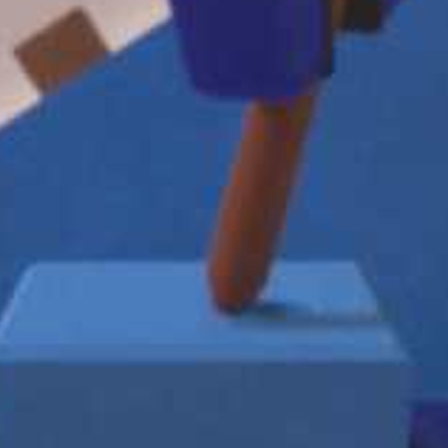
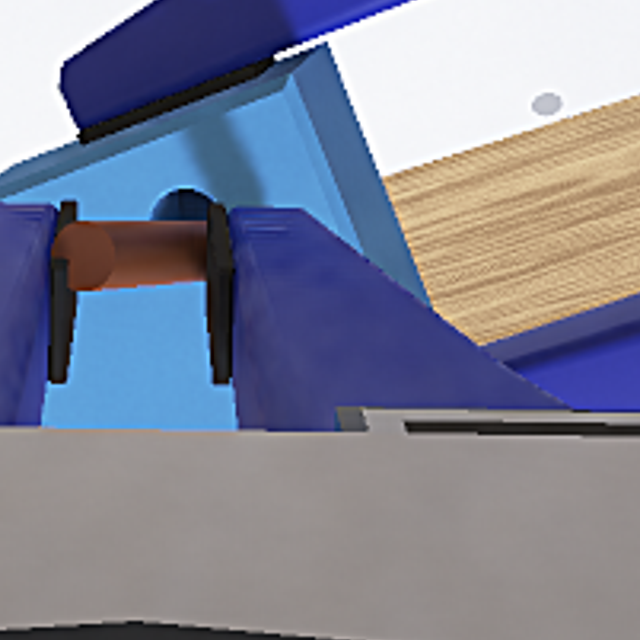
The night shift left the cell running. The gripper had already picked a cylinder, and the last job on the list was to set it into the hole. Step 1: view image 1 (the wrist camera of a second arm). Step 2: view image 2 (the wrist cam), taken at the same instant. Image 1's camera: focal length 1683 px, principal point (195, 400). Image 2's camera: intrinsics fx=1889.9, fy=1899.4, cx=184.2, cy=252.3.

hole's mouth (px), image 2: (186, 226)
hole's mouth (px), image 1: (275, 307)
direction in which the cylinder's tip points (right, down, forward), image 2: [0.35, -0.02, 0.93]
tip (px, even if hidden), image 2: (260, 248)
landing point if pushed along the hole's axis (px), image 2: (262, 246)
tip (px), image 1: (226, 312)
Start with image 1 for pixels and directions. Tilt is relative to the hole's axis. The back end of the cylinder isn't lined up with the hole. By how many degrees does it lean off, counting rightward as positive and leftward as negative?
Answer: +15°
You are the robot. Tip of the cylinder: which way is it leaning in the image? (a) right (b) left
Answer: b
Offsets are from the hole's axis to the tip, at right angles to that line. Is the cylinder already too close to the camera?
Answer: Yes
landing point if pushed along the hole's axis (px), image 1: (226, 322)
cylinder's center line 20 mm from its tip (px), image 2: (174, 252)
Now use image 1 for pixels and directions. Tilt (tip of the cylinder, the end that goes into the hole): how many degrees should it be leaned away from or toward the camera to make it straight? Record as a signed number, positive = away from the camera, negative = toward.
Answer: 3°
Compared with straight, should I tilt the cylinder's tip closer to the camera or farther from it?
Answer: Farther from the camera.
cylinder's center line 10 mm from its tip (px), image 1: (262, 179)
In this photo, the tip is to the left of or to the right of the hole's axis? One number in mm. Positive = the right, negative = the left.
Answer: -4
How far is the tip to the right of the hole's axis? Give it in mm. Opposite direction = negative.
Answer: -4
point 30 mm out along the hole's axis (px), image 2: (89, 326)
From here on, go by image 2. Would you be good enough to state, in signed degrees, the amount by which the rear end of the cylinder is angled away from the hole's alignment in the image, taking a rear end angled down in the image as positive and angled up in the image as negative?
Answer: -13°
